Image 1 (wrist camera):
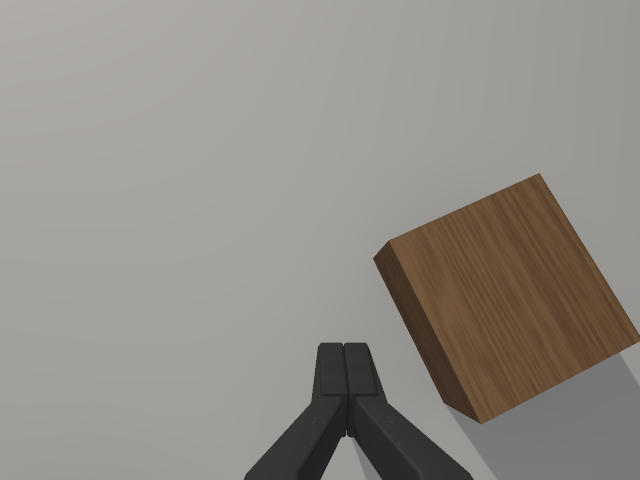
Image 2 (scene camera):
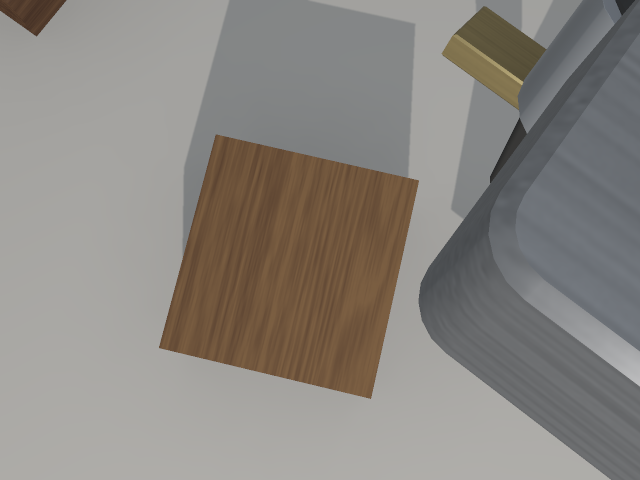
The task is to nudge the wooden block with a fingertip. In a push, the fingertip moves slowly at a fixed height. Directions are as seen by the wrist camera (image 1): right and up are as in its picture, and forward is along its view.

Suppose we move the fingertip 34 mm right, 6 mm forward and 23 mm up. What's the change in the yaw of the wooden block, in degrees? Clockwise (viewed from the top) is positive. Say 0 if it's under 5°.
16

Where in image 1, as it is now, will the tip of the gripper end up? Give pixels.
(440, 290)

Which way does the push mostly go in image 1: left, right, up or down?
right
